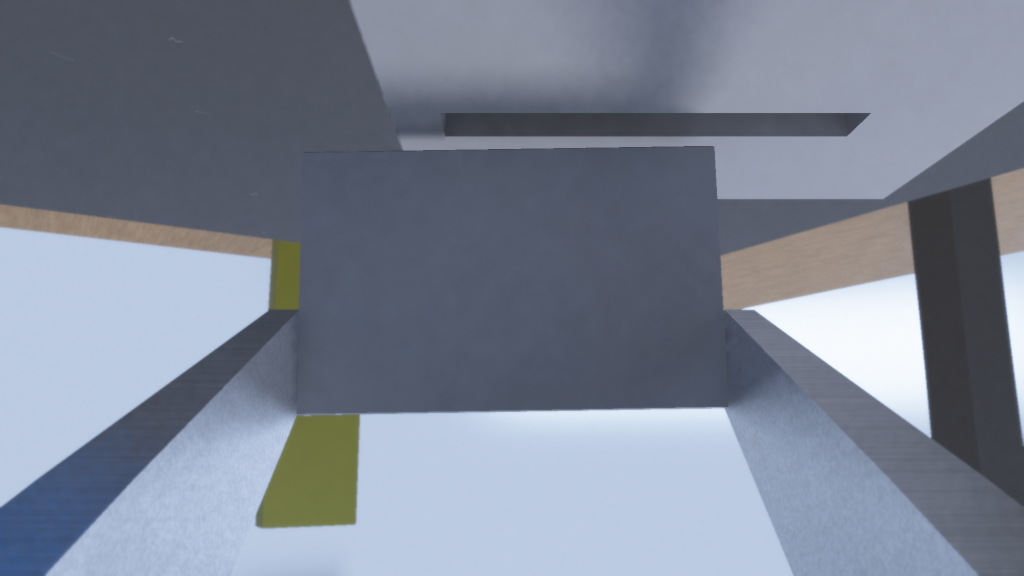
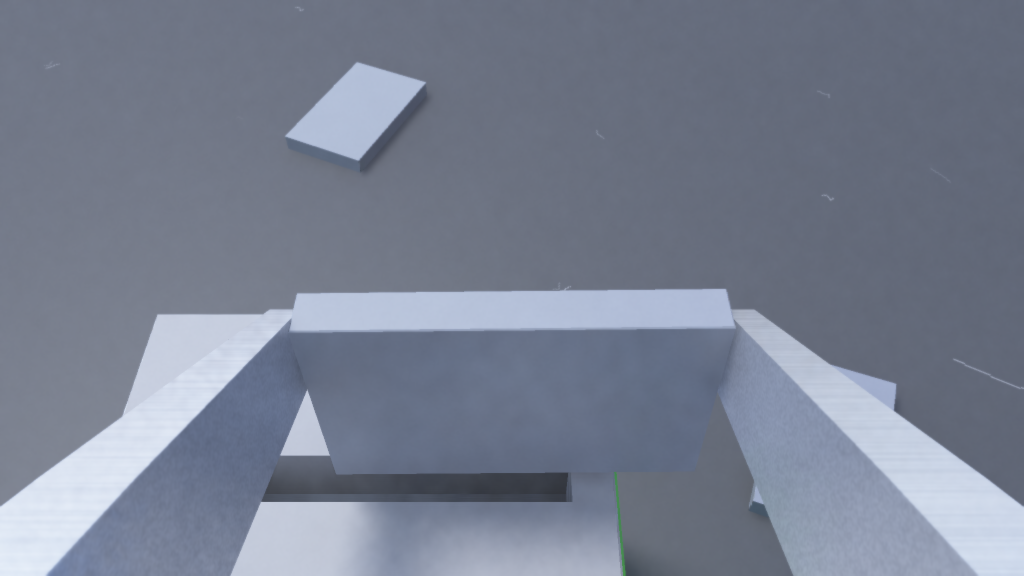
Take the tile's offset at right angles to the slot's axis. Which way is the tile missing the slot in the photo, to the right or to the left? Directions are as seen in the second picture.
It's missing it to the right.

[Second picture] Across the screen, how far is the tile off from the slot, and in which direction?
21 mm to the right

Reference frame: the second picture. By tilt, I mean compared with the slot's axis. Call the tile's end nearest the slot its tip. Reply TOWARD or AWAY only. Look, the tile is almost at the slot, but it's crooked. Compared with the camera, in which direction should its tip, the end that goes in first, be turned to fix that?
AWAY

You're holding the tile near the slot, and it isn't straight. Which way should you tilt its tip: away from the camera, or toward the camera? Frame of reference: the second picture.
away
